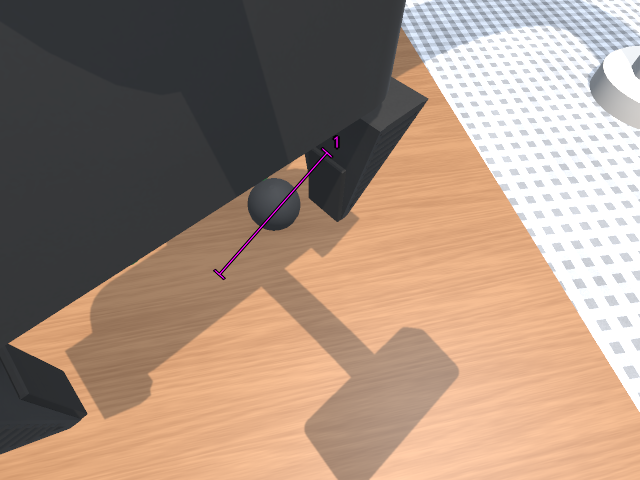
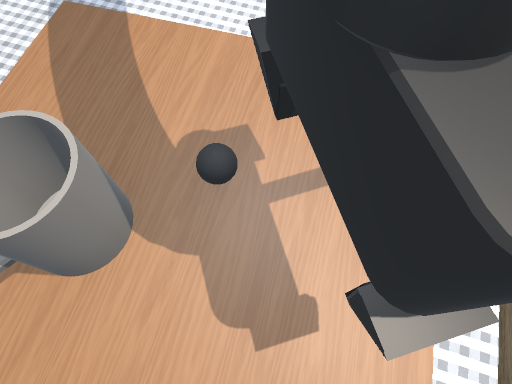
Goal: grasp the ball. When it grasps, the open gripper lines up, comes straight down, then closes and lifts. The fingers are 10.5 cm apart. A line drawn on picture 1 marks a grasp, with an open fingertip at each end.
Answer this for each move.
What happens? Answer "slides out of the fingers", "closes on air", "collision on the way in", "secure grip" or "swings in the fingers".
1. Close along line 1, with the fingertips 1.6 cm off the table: secure grip
